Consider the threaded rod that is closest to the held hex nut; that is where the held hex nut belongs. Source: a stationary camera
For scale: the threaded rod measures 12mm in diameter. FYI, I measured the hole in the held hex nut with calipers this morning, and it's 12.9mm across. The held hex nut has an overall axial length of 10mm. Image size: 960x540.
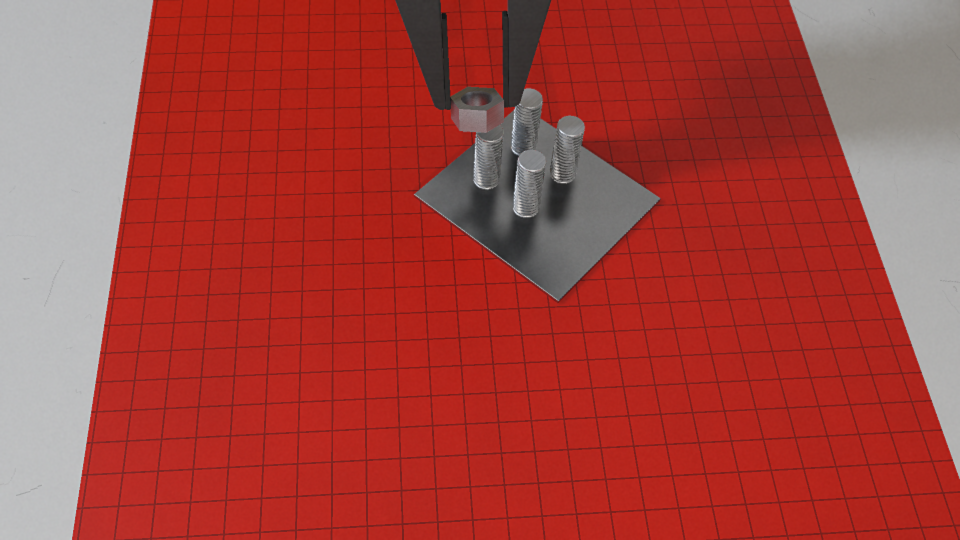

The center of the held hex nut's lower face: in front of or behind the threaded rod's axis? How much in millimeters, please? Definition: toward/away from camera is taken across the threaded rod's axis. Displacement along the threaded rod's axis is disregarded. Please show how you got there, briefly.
Lower end at (477, 120), threaded rod at (490, 130)
Gap along the axis ≈ 6.2 mm
Pushed straight on, it lands at (476, 130)
Its miss has a component of 0.8 px toward the viewer
Scale that way ≈ 1.81 px/mm
Offset = 0.8 / 1.81 = 0.4 mm
Answer: in front, 0.4 mm

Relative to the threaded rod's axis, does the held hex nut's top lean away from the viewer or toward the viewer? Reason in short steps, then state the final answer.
Lower end at (477, 120)
10 mm back along its center line: (476, 98)
If it were straight, that would be at (478, 103)
The difference has a component of 5.8 px away from the viewer
At about 1.83 px/mm, that's 5.8 / 1.83 = 3.2 mm
Its top leans asin(3.2 / 10) = 19° that way, so its lower end points toward the viewer
Answer: away

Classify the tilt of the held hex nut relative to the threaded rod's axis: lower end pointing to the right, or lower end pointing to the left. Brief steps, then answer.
Lower end at (477, 120)
10 mm back along its center line: (476, 98)
If it were straight, that would be at (478, 103)
The difference has a component of 2.1 px to the left
At about 2.48 px/mm, that's 2.1 / 2.48 = 0.8 mm
Its top leans asin(0.8 / 10) = 5° that way, so its lower end points to the right
Answer: right
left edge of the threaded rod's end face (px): (476, 129)
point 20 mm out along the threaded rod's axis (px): (492, 97)
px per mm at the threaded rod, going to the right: 2.4
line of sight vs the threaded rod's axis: 42°
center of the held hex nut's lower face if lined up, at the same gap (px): (490, 120)
